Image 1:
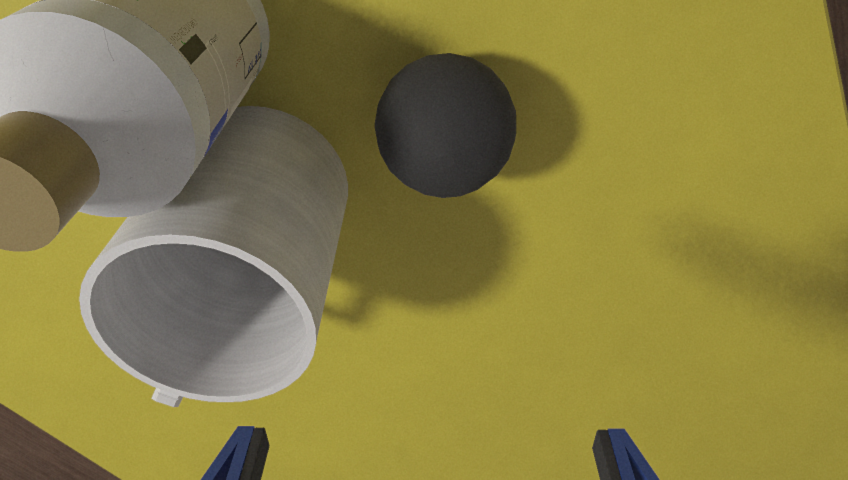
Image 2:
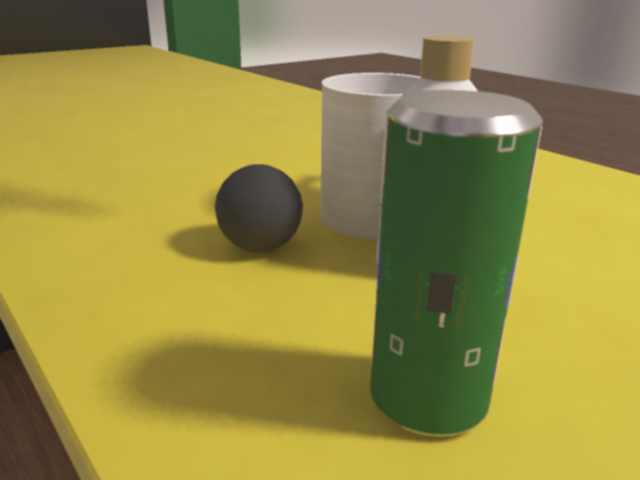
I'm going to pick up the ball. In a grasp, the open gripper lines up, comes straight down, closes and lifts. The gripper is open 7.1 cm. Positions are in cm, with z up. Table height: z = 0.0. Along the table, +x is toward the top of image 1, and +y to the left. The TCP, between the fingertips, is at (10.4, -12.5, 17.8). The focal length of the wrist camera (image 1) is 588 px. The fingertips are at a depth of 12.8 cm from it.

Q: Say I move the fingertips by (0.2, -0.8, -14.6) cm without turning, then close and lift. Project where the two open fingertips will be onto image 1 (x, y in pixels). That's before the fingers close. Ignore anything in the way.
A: (365, 130) and (536, 130)

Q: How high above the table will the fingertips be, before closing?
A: 3.2 cm

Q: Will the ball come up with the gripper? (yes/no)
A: yes
